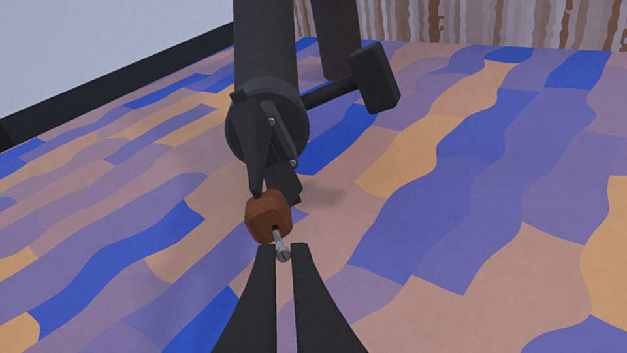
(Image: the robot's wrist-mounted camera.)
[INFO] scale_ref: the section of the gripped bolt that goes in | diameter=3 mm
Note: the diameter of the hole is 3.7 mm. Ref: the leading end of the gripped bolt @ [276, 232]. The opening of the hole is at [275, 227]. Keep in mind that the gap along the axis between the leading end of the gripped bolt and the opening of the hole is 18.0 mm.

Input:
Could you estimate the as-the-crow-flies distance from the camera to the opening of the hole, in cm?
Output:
19.5 cm

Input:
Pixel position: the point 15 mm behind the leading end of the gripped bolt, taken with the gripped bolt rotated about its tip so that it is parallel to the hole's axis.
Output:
[276, 253]

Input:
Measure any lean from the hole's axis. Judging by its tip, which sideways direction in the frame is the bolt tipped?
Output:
Left

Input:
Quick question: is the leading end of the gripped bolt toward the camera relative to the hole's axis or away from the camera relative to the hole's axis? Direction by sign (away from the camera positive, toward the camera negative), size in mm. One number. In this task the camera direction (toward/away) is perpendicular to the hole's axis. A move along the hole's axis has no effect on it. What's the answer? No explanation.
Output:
-8.1

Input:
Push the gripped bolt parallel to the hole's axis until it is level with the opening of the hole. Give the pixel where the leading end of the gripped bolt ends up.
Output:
[275, 212]

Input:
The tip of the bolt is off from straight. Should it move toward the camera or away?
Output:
toward

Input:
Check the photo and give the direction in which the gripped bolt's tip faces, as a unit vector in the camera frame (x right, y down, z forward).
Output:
[-0.20, -0.29, 0.94]

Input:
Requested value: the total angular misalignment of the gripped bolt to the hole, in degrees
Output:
10
